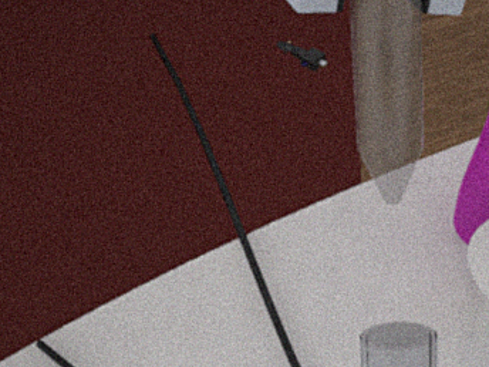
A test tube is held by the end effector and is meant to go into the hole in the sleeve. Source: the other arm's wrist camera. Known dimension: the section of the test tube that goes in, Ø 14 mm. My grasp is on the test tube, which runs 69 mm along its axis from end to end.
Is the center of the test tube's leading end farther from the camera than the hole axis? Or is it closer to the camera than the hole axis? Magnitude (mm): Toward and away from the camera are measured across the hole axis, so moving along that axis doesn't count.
farther, 2 mm
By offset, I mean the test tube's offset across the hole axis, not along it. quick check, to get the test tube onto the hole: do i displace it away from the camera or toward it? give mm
toward the camera, 2 mm
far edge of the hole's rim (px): (398, 323)
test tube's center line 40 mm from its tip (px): (386, 19)
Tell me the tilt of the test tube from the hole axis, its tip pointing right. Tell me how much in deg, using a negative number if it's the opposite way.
1
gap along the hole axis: 31 mm
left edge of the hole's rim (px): (366, 336)
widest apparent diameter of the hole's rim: 65 px
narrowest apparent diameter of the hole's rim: 24 px
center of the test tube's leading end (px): (392, 201)
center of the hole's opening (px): (398, 335)
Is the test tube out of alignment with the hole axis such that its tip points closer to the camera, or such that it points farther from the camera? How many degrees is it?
farther, 10°
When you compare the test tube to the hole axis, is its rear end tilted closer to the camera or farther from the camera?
closer
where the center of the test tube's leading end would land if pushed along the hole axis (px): (395, 332)
